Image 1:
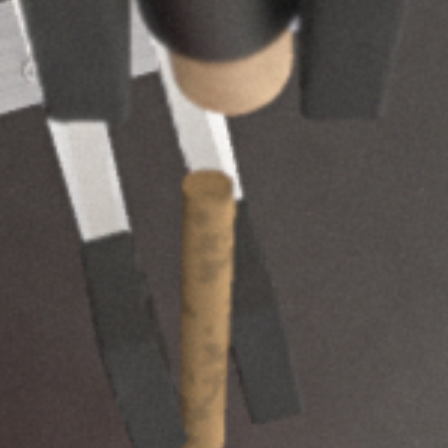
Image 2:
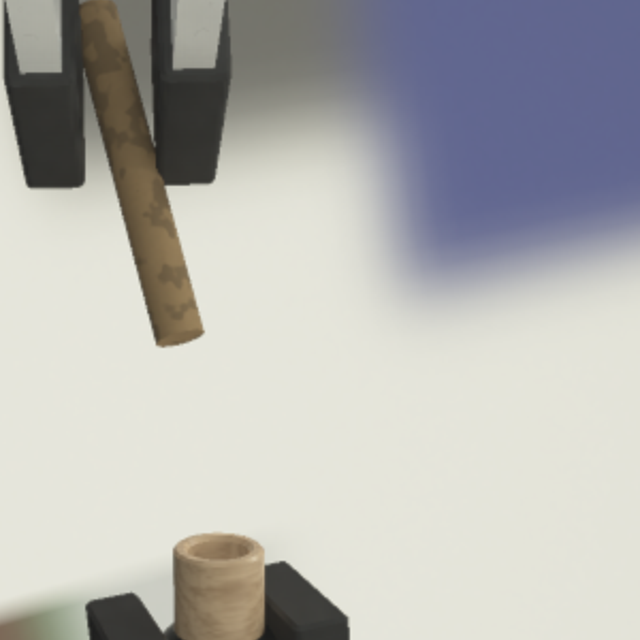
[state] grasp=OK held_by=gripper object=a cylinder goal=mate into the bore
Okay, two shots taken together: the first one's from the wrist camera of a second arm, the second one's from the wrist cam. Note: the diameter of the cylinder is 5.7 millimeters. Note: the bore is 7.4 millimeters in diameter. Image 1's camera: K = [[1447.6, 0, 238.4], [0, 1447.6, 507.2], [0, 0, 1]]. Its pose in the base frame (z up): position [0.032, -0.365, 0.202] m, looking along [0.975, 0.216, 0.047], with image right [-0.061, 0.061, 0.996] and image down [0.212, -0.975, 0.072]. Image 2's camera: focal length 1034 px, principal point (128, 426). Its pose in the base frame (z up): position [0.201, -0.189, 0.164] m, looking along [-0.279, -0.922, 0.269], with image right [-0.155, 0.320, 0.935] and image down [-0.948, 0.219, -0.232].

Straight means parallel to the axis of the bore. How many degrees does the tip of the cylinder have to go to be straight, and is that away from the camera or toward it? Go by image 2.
23°, away from the camera
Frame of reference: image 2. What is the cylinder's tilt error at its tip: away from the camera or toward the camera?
The tip is off by 23° toward the camera.
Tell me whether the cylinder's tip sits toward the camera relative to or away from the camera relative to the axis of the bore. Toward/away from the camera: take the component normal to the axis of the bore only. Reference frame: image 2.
toward
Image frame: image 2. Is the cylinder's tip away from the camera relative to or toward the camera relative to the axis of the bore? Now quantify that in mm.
toward, 1.6 mm
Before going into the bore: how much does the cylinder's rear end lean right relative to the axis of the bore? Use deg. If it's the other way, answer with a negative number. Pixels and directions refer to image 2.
-14
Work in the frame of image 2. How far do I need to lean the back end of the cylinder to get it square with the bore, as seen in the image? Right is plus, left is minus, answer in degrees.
14°
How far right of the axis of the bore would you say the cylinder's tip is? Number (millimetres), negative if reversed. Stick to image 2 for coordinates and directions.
-4.2
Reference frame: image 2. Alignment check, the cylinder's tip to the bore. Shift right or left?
right
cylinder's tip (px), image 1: (208, 185)
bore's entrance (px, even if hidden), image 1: (231, 61)
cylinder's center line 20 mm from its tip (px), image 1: (204, 319)
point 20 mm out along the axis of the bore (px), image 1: (246, 161)
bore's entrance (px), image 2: (218, 547)
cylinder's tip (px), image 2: (180, 338)
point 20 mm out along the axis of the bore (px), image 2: (217, 384)
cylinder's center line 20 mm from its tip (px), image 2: (137, 177)
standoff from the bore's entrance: 25.7 mm
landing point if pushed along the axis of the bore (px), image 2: (183, 552)
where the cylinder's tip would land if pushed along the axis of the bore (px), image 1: (181, 61)
